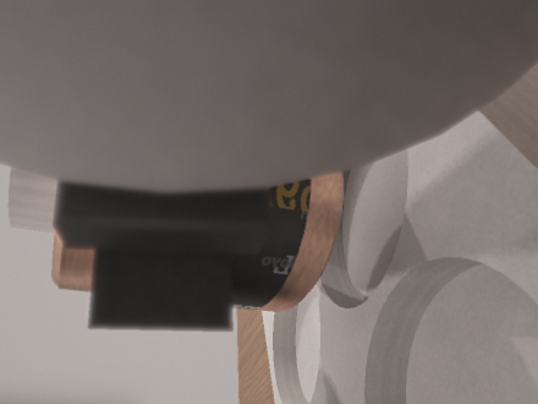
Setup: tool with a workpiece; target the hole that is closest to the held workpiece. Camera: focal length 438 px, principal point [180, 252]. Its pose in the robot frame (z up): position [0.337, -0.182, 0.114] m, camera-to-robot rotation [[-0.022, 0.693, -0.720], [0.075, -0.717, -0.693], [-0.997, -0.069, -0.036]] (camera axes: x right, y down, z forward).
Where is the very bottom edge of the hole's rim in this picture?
[337, 305]
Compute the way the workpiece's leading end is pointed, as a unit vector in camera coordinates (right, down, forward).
[0.96, 0.13, 0.23]
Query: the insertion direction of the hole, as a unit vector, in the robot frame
[0.00, 0.00, -1.00]
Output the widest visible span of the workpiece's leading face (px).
181 px
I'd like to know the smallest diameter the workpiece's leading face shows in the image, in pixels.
84 px
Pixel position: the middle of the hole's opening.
[349, 202]
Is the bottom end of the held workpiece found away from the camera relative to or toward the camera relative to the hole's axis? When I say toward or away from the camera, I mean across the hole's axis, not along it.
Away
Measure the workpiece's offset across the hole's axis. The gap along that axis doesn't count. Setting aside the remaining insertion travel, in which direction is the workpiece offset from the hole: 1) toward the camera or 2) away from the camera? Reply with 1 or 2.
2
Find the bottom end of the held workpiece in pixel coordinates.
[290, 217]
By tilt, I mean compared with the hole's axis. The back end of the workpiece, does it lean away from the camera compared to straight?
No
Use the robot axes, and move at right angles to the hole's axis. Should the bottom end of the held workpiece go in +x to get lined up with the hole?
Yes
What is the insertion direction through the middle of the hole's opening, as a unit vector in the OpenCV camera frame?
[1.00, 0.07, 0.04]
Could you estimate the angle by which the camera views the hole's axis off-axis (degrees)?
68 deg
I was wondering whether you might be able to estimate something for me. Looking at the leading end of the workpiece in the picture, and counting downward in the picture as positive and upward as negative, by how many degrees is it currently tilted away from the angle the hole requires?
+5°
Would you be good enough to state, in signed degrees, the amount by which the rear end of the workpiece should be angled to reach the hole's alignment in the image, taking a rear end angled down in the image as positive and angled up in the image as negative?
+5°
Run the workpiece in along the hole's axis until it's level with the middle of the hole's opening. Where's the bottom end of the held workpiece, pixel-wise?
[339, 220]
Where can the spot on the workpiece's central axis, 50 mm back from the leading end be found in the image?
[127, 190]
